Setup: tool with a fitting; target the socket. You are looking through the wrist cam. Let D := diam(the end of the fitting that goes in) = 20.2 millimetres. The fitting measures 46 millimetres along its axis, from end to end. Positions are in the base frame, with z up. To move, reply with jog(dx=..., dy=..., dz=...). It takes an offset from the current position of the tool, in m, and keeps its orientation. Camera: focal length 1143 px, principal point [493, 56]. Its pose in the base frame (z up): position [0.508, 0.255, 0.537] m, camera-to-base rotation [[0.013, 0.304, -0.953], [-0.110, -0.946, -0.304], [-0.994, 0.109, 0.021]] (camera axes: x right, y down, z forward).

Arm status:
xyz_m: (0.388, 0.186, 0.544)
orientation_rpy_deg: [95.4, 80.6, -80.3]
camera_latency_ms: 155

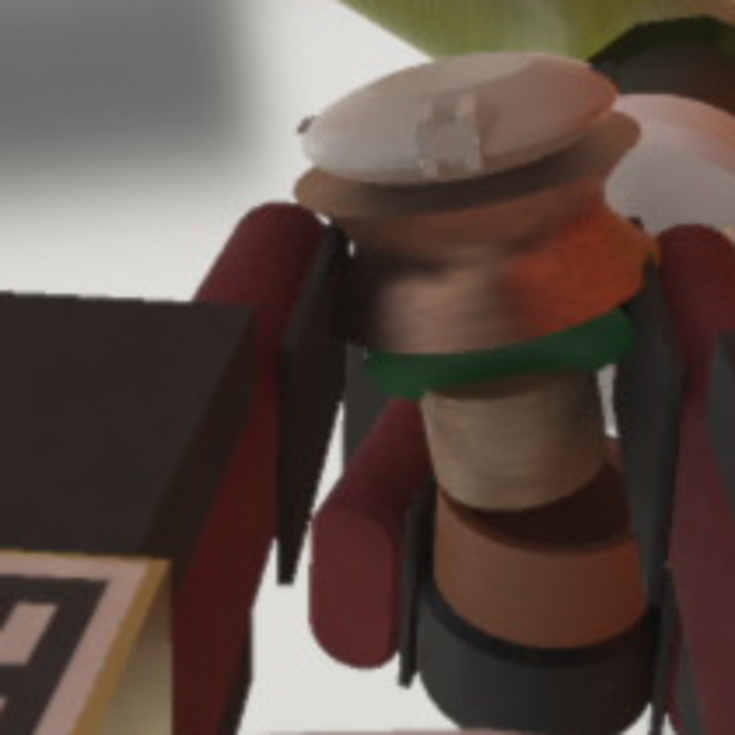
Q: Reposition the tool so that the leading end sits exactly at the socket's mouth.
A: jog(dx=0.001, dy=-0.003, dz=-0.003)
